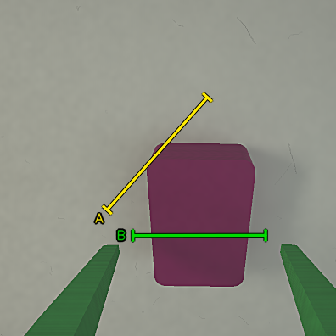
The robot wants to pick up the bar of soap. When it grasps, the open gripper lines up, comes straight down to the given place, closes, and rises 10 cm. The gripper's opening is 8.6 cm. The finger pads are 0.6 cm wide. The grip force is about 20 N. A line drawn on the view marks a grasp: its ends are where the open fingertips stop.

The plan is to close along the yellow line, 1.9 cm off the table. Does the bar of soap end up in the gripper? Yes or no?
No
